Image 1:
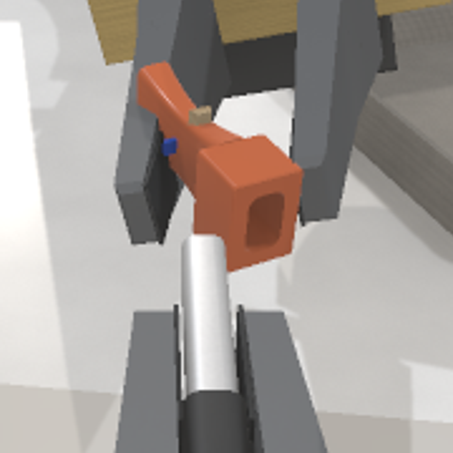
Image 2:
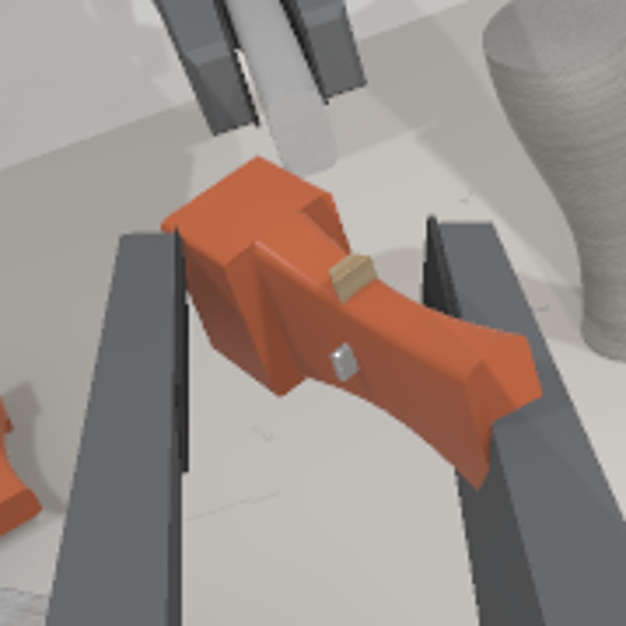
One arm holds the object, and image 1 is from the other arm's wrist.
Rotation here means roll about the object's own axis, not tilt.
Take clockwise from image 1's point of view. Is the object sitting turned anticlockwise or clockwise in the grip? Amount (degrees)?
clockwise, 19.6°

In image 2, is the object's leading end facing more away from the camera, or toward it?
away

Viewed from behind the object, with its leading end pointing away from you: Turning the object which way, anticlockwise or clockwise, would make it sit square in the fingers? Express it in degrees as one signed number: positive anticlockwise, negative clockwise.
-19.6

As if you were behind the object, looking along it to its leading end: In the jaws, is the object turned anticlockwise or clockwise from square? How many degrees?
anticlockwise, 19.6°

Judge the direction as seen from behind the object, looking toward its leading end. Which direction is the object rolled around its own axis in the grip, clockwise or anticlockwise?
anticlockwise
